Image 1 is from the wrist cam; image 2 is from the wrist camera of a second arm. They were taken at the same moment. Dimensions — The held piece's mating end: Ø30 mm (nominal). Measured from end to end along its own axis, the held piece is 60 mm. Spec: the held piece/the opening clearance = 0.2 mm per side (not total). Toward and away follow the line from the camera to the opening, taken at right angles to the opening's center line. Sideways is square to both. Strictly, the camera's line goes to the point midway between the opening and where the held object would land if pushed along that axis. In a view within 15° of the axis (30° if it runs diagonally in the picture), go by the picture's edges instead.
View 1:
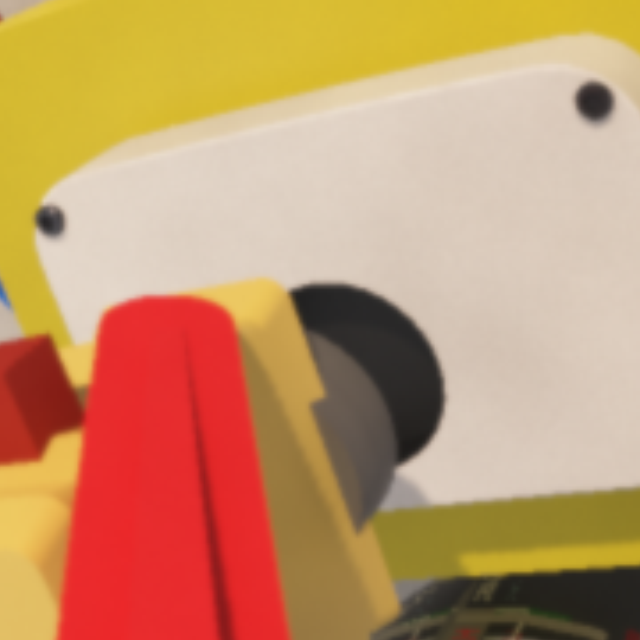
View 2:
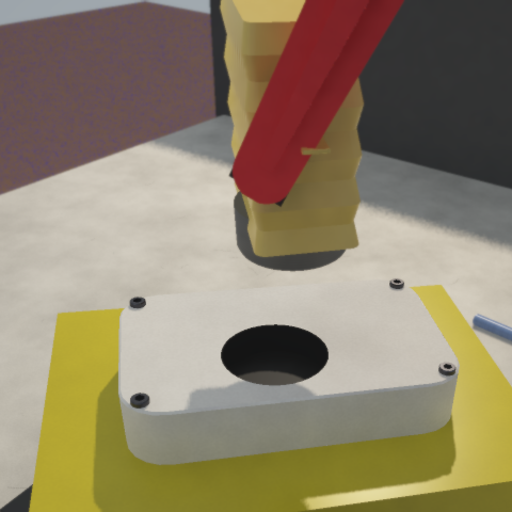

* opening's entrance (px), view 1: (343, 380)
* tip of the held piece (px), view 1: (285, 426)
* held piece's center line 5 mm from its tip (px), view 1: (268, 446)
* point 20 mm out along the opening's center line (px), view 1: (289, 447)
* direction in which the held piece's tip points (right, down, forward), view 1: [0.43, -0.58, 0.70]
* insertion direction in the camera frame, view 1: [0.40, -0.56, 0.73]
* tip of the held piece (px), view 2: (293, 244)
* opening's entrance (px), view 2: (275, 353)
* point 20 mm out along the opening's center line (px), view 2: (274, 291)
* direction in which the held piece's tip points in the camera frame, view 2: [-0.03, 0.79, 0.62]
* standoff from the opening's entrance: 29.6 mm
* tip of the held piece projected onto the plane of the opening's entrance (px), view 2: (292, 337)
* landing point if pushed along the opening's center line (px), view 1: (367, 327)

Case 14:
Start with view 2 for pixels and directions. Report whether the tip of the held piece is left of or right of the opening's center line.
right

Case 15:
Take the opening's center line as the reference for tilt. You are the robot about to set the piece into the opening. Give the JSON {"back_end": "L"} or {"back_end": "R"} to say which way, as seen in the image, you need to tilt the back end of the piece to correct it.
{"back_end": "R"}

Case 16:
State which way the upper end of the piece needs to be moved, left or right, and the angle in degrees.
Right, 1.9 degrees

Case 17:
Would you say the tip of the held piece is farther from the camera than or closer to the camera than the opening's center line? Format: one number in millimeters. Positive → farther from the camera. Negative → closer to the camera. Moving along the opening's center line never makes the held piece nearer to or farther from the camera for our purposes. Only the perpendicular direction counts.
8.4

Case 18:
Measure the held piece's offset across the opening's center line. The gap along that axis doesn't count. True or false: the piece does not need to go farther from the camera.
True
